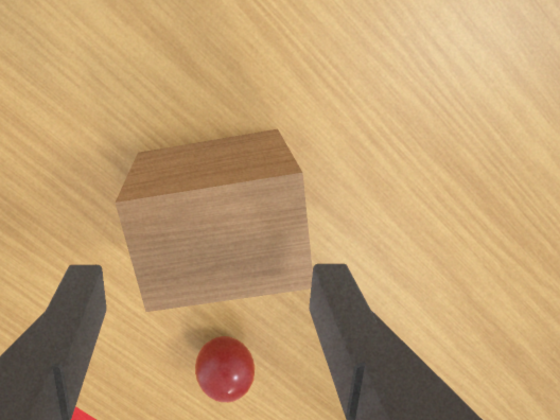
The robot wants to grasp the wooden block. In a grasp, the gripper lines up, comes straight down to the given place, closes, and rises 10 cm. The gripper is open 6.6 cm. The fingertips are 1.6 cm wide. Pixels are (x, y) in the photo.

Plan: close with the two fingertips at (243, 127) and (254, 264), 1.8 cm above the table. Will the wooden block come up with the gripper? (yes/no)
yes
